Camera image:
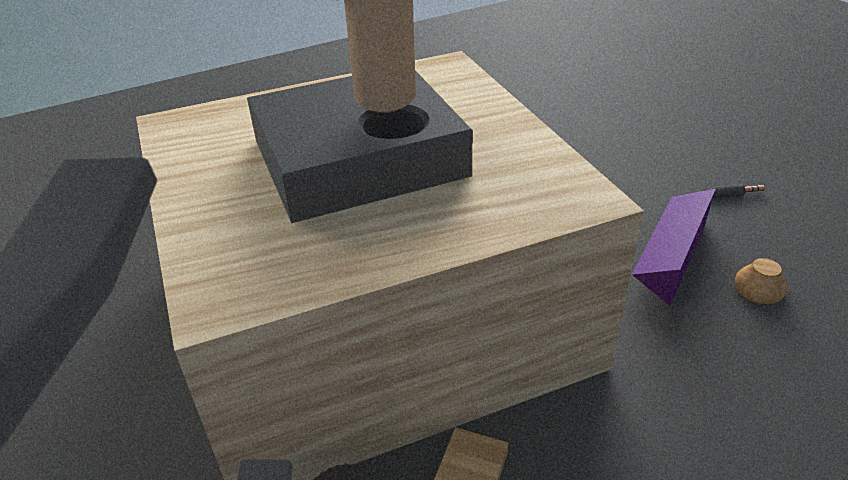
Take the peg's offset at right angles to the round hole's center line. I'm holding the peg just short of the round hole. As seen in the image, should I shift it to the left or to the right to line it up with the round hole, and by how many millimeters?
To the right, 2.9 mm
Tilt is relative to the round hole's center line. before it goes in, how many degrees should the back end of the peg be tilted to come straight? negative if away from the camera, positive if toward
-7°
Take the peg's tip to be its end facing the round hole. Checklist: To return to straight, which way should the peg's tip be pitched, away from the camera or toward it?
The tip should be pitched 7° toward the camera.
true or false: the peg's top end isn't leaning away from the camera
true
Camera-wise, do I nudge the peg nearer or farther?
nearer
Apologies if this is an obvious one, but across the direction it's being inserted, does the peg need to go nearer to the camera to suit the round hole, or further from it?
nearer
